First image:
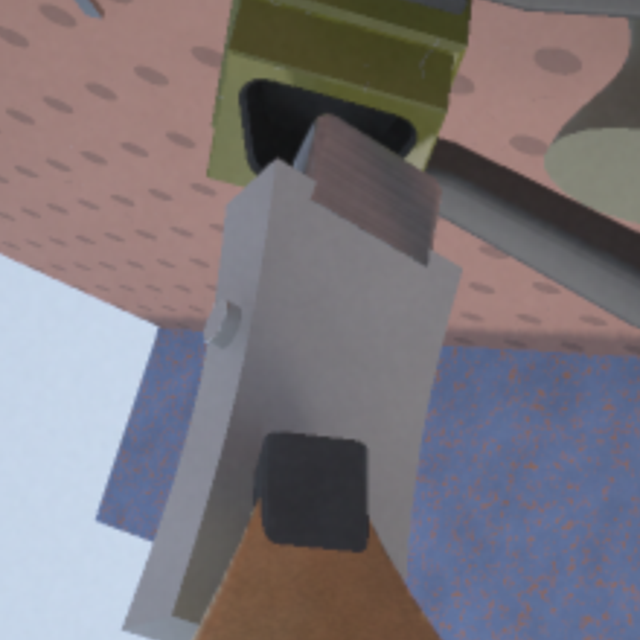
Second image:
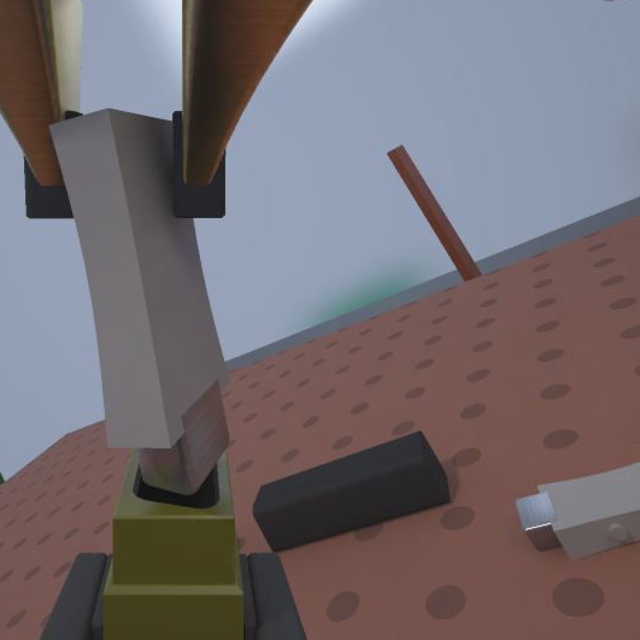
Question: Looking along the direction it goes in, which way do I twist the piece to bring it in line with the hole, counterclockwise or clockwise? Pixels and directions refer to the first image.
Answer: Twist it 23.2° counterclockwise.
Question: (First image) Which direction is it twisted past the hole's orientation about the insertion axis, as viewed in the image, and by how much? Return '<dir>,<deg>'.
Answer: clockwise,23.2
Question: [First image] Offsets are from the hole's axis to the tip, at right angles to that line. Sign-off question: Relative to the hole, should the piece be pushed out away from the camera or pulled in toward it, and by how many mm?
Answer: Out away from the camera, 1.4 mm
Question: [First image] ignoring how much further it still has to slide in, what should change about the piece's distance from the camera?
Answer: make it farther
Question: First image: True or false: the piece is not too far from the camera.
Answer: True
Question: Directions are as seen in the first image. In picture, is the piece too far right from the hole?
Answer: Yes
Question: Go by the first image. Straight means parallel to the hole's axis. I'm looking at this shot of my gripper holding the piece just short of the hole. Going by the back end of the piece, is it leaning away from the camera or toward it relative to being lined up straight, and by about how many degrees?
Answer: Away from the camera, 10.5°
